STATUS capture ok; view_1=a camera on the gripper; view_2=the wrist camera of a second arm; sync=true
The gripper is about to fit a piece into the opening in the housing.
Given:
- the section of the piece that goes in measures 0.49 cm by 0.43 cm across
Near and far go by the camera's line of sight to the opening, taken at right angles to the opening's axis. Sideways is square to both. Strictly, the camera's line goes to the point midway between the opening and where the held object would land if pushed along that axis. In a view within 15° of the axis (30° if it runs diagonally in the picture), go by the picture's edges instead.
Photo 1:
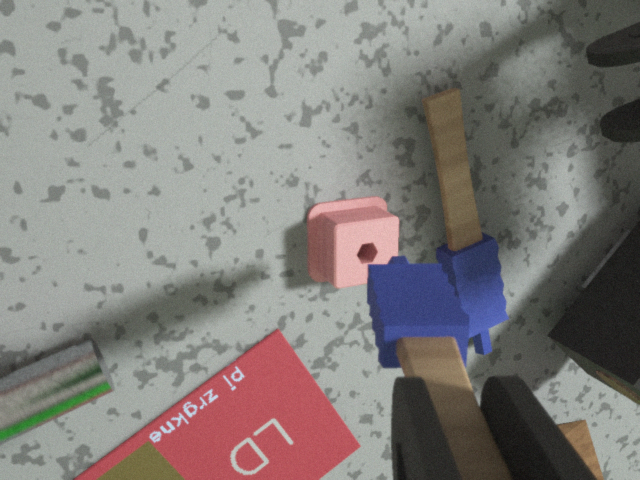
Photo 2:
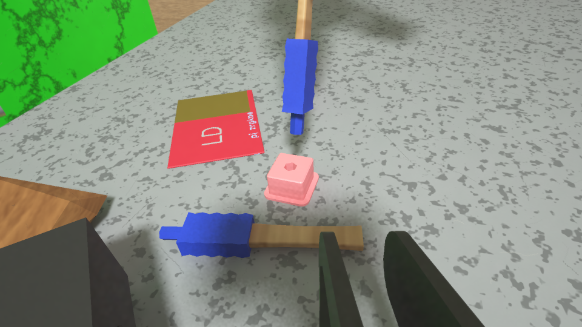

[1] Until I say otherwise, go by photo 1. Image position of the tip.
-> (398, 265)
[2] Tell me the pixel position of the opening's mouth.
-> (367, 253)
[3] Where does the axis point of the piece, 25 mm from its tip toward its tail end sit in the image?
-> (418, 325)
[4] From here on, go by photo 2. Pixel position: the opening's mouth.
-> (290, 166)
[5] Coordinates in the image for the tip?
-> (296, 133)
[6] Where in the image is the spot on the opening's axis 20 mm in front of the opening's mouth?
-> (286, 123)
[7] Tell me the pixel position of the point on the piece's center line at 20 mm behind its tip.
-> (300, 76)
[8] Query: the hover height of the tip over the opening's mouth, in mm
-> 15.3 mm
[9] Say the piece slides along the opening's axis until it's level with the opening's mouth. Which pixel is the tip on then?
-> (298, 165)
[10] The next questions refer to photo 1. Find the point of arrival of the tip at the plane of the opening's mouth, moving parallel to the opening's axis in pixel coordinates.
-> (362, 241)
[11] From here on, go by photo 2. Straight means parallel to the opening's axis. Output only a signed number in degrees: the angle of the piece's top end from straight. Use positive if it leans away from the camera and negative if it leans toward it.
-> 20.6
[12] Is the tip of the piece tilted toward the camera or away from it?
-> toward
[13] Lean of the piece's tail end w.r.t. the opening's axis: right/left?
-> right
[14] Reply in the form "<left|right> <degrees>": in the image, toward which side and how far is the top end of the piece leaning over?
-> right 7.5
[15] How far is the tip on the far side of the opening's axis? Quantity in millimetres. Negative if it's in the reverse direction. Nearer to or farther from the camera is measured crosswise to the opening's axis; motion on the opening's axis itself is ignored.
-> 0.1
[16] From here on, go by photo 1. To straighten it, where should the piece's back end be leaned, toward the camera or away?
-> It should be leaned away from the camera.
